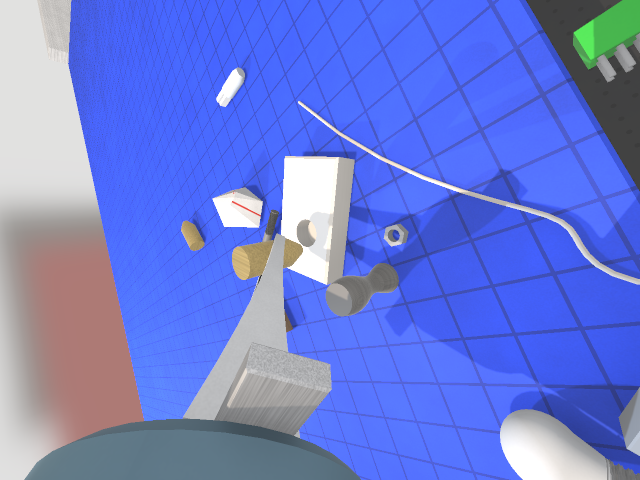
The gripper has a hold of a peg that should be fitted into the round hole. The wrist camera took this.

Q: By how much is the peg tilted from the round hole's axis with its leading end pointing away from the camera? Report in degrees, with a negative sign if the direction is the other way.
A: -2
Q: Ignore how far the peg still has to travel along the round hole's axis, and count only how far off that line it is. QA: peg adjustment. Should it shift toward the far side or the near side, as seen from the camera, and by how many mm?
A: Far side, 7 mm
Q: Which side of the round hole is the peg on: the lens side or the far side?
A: the lens side
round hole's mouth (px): (306, 233)
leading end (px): (299, 249)
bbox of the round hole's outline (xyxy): [296, 219, 316, 246]
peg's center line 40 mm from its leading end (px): (249, 261)
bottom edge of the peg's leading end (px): (300, 255)
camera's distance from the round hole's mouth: 20.4 cm
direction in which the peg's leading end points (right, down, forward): [0.70, -0.14, 0.70]
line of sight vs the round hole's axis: 45°
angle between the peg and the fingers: 47°
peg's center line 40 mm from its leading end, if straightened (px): (250, 259)
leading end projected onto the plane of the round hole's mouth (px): (315, 245)
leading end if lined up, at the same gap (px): (289, 235)
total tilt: 2°
